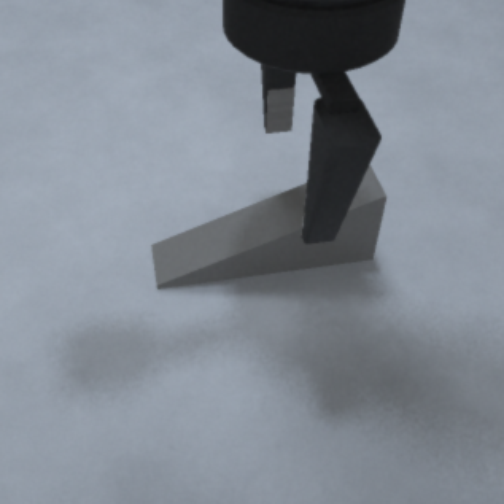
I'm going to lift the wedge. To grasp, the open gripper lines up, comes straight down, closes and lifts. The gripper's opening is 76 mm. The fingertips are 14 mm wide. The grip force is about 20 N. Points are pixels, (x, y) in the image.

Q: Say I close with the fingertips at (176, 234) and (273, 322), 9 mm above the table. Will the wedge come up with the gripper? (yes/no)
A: no
